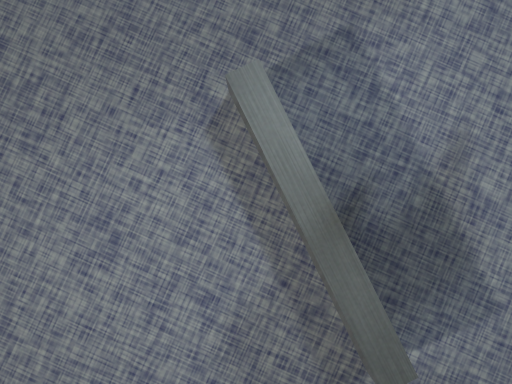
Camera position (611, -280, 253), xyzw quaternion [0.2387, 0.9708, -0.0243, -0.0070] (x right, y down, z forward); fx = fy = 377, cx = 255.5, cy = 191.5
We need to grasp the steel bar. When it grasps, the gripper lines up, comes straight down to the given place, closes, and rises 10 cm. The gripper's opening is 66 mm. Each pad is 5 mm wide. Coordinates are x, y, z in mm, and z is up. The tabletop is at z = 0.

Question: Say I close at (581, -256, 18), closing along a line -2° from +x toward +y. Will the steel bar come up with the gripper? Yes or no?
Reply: Yes
